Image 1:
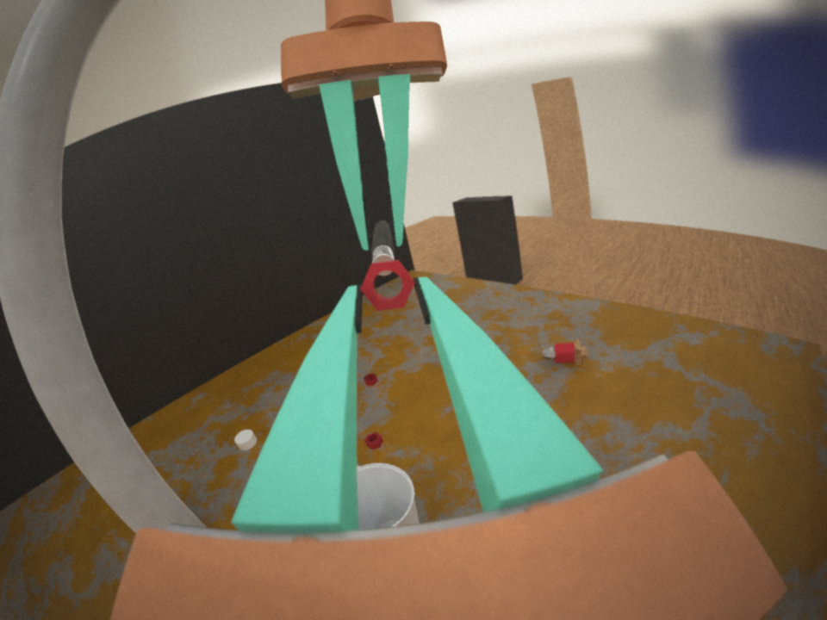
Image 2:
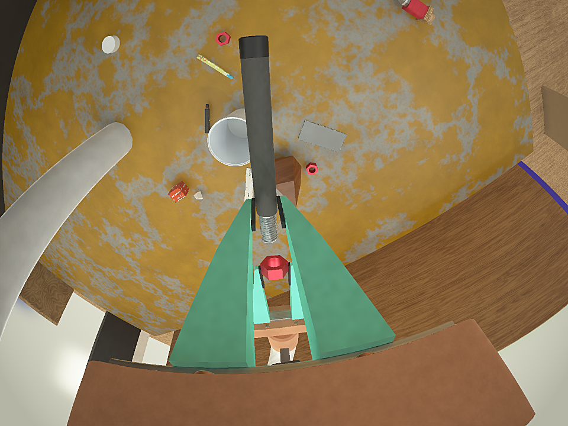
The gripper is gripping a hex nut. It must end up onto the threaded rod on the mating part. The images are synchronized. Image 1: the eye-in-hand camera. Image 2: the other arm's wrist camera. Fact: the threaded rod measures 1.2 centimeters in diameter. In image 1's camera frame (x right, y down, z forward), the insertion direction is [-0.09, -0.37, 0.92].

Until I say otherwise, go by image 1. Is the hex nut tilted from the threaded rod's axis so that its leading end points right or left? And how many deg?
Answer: Right, 2.8°

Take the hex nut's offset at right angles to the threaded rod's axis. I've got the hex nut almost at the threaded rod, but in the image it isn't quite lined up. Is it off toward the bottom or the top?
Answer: bottom

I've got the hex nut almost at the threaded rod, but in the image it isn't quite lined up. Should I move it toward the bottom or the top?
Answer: top

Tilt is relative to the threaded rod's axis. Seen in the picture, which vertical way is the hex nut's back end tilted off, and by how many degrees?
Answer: Up, 12.5°

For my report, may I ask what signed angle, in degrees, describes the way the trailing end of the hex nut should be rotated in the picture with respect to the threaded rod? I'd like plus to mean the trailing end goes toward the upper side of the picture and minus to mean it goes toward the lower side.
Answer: -12.5°

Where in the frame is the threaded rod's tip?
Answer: [383, 265]

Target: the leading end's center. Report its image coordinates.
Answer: [388, 283]

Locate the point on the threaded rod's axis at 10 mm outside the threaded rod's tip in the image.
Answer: [383, 270]

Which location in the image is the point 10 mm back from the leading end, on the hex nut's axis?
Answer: [387, 285]

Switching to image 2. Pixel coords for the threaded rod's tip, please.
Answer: [269, 237]

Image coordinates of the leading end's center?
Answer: [274, 262]

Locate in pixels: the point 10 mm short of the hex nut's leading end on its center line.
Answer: [274, 271]

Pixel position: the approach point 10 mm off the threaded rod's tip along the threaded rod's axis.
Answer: [270, 247]

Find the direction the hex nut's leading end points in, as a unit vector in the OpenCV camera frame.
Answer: [-0.03, -0.90, -0.43]

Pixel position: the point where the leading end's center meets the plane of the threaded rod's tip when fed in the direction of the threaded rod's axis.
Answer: [271, 236]

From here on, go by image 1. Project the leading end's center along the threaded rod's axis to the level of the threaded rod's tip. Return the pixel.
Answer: [386, 266]

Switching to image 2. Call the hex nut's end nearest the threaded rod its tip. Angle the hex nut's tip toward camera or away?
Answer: toward

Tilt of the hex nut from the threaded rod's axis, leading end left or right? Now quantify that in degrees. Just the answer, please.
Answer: Right, 1.5°

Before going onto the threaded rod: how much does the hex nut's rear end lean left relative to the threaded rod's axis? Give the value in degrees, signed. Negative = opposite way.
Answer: 1.5
